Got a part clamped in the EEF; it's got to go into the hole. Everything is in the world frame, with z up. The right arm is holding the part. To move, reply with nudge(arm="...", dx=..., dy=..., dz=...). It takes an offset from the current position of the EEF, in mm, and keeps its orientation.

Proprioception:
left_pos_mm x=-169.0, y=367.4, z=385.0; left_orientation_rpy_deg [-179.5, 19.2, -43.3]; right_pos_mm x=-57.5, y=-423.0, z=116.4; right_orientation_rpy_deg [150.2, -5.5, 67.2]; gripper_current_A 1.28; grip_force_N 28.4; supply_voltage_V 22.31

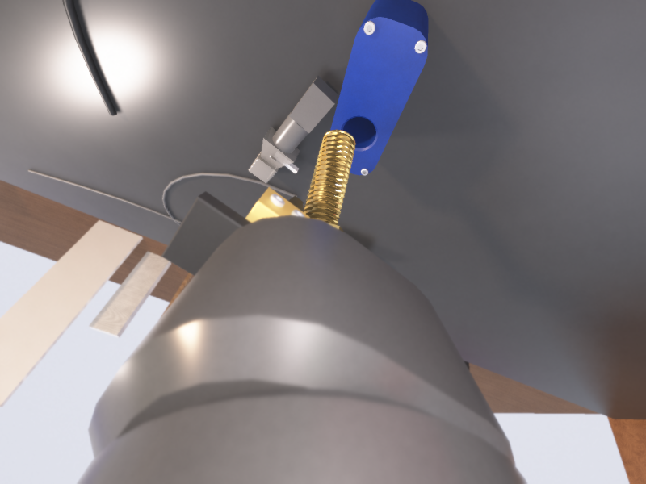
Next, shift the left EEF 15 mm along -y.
nudge(arm="left", dx=0.0, dy=-15.0, dz=0.0)
